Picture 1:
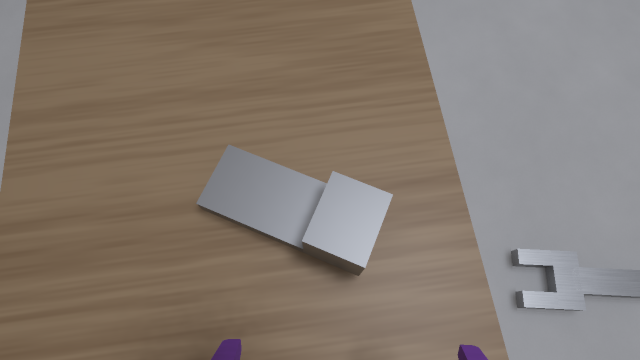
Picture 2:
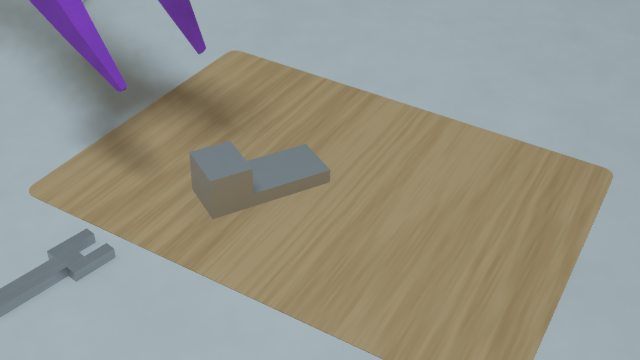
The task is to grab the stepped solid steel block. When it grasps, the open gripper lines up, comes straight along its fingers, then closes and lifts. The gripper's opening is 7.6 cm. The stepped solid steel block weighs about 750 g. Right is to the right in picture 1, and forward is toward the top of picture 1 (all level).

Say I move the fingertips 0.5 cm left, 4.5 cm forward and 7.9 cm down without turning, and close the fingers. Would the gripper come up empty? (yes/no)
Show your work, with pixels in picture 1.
Open fingertips: (263, 253) and (396, 256)
Their height above the table: 1.5 cm
Way in: clear.
The fingers overlap it by 1.7 cm from their tips.
They meet a corner or a slope.
That's too steep for friction to hold.
Answer: yes
